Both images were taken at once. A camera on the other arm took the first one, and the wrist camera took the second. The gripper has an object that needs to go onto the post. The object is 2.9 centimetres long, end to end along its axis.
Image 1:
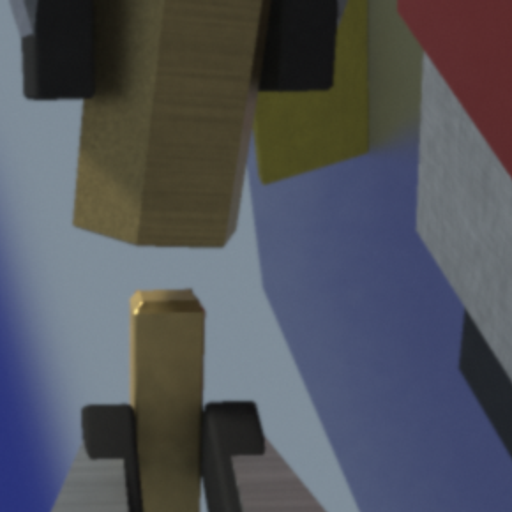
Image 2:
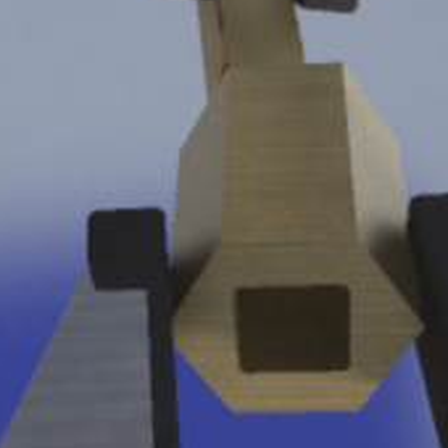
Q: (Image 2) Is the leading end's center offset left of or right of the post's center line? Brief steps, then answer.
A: Leading end at (288, 145), post at (259, 107)
Gap along the axis ≈ 9.1 mm
Pushed straight on, it lands at (278, 93)
Its miss has a component of 21.0 px right
Scale that way ≈ 9.27 px/mm
Offset = 21.0 / 9.27 = 2.3 mm
=> Right
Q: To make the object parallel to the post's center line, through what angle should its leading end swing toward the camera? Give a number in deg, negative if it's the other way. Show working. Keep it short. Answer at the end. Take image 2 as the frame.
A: If it were straight, the object would be seen about 39° from end-on
It's seen about 33° from end-on
Its rear end leans 39 - 33 = 6° toward the camera, so its leading end points away from the camera
=> 6
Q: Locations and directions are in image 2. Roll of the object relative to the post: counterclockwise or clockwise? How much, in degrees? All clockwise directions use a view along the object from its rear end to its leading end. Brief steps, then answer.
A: Across its leading end, its midline runs from (186, 148) to (391, 141)
Matched to the post, that would run from (187, 129) to (388, 160)
So it's rolled about 13° counterclockwise
=> 13° counterclockwise
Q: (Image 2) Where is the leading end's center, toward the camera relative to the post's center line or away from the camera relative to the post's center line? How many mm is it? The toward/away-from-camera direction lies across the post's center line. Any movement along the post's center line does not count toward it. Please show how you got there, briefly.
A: Image 2: leading end at (288, 145), post at (259, 107)
Image 1: leading end at (155, 229), post at (166, 295)
Let g be the gap along the axis, d the offset away from image 2's camera, and s the offset to the right in image 2
s ≈ 2.3 mm
In image 2 it looks 4.3 mm out along the axis: 0.6 g + 0.8 d - 0.01 s = 4.3
In image 1 it looks 8.4 mm out along the axis: 0.98 g + 0.2 d - 0.09 s = 8.4
Solving: g = 9.1 mm, d = -1.4 mm
=> 1.4 mm toward
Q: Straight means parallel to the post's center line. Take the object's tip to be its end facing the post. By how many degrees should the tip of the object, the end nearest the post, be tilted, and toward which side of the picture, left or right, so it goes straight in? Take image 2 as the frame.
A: 5° to the left
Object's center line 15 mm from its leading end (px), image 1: (170, 108)
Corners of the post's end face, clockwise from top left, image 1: (135, 289), (191, 288), (199, 300), (139, 302)
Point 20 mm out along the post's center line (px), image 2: (278, 228)
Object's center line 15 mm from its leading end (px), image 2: (290, 232)
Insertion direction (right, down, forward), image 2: [-0.01, -0.65, 0.76]
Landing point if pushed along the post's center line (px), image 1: (155, 298)
